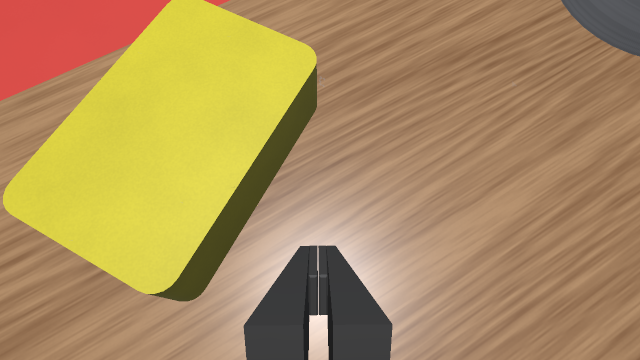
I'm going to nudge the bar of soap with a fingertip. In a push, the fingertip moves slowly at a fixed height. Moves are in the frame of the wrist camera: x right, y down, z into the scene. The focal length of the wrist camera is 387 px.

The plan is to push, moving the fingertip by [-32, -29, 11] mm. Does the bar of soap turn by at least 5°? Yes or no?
No
